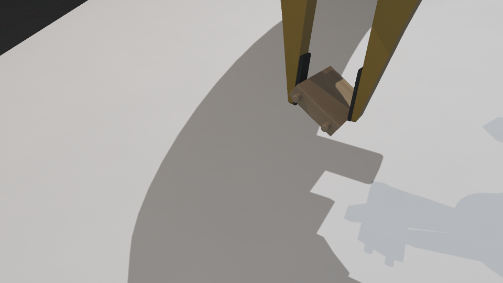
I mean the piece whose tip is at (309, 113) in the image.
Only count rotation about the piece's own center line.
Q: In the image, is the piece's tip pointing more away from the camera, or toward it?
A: Toward

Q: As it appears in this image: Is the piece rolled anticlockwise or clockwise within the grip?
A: Clockwise

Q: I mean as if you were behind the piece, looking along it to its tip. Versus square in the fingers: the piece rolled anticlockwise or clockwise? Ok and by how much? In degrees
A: 31 degrees anticlockwise
